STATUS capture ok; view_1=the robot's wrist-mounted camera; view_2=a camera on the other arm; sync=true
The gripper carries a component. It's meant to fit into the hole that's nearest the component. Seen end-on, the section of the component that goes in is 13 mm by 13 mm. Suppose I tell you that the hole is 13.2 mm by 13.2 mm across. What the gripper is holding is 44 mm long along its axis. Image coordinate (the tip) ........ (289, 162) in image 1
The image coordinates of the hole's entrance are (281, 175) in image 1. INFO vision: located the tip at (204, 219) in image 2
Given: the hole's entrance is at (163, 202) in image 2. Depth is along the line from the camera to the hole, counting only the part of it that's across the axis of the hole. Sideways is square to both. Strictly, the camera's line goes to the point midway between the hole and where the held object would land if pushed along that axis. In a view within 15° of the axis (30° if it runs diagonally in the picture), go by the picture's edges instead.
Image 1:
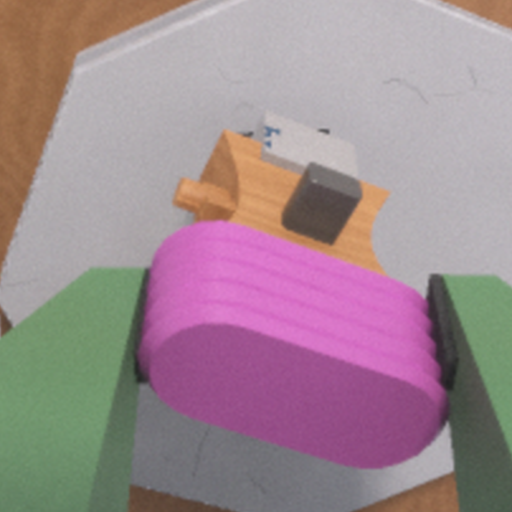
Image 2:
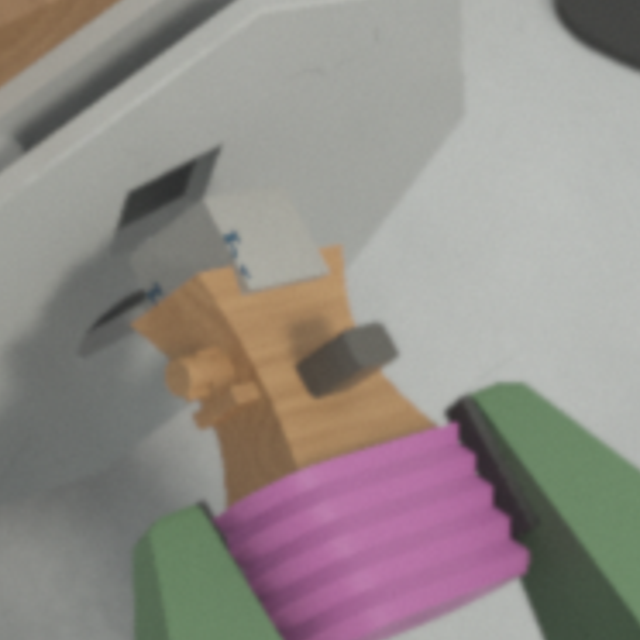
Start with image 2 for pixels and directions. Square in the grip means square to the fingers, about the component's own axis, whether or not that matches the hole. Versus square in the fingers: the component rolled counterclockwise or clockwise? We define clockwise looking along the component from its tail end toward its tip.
clockwise
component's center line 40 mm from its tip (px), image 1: (295, 370)
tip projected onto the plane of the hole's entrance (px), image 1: (282, 148)
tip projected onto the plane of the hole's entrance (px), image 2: (172, 180)
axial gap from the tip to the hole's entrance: 5.7 mm

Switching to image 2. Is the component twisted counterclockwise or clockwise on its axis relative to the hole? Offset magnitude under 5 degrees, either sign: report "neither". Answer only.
clockwise

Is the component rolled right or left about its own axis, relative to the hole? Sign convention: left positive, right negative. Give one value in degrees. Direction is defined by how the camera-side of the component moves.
-23

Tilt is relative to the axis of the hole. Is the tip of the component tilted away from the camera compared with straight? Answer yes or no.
no

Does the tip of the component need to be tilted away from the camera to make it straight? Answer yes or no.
yes
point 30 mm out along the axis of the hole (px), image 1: (319, 269)

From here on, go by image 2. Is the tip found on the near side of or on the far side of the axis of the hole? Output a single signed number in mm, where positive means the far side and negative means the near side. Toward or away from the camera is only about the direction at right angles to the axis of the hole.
-3.4

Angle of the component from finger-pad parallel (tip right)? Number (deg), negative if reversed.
0

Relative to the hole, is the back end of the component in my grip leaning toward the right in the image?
No

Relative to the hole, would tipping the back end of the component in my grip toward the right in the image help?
Yes
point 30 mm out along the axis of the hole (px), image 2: (344, 419)
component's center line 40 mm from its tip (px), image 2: (391, 579)
